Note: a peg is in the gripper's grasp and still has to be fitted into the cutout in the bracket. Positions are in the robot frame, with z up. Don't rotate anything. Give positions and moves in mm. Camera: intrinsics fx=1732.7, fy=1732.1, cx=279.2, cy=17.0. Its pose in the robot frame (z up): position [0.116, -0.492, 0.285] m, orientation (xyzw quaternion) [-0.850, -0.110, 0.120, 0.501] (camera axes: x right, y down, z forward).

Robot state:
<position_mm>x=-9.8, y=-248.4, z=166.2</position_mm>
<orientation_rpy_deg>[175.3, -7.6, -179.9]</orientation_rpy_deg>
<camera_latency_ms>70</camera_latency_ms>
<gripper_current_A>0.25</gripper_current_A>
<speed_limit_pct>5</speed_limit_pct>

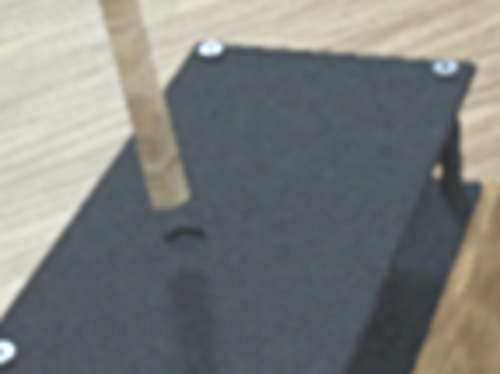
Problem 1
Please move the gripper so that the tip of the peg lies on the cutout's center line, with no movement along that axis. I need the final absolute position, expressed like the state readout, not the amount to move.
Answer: x=-8.4, y=-247.6, z=166.2
